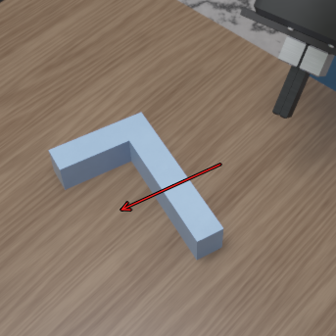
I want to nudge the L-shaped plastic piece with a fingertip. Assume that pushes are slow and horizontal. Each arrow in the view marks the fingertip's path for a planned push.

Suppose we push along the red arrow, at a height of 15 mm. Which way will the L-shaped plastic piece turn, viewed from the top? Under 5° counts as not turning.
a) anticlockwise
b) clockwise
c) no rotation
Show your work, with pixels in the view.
The push goes from (220, 164) to (121, 209).
In the view, it goes mostly left.
The center of mass is at (143, 174).
The push's line passes below the center of mass.
Pushing left, below the center of mass, turns it clockwise.
Answer: b
